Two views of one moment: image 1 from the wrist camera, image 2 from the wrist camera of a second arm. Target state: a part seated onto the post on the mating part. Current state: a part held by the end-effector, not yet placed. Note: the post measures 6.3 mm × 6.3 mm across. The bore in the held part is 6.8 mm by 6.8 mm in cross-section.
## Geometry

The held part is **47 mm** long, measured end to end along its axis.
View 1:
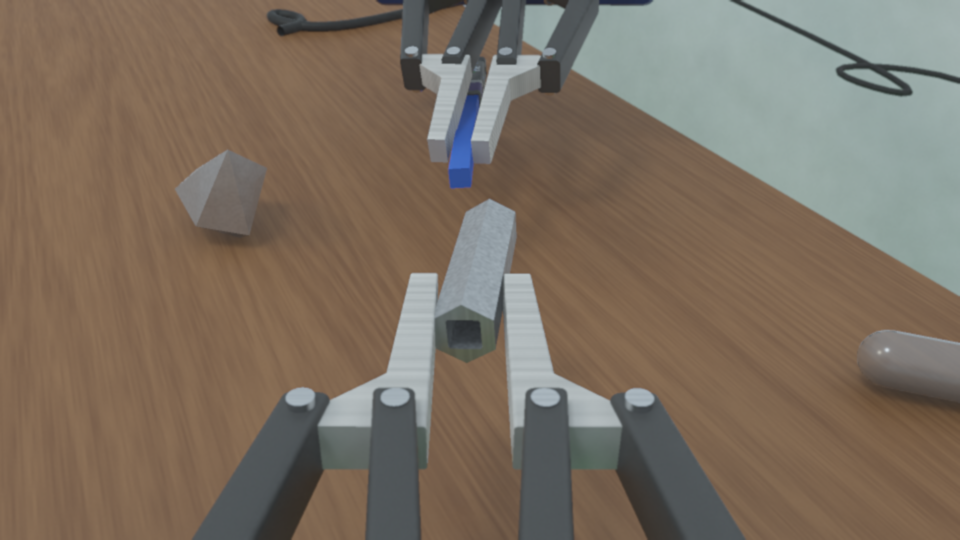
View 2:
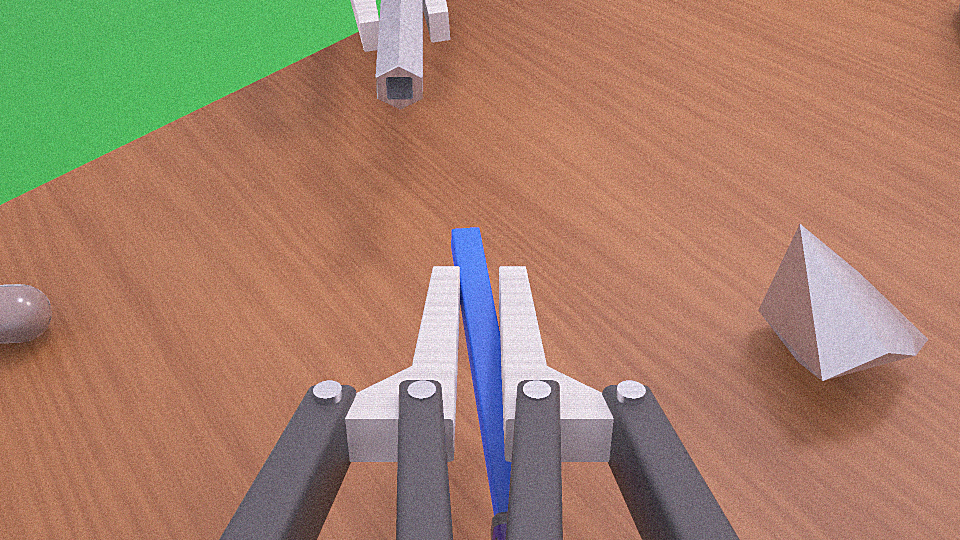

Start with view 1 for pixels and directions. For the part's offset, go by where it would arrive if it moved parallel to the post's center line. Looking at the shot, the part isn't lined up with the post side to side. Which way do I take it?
Left
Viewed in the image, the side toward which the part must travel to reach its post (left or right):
Left
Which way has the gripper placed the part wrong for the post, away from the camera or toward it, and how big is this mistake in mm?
Toward the camera, 10.0 mm.
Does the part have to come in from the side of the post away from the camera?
No
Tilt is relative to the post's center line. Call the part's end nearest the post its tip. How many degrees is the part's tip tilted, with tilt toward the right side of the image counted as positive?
5°
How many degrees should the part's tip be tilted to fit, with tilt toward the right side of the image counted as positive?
-5°
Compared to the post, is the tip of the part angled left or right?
Right.
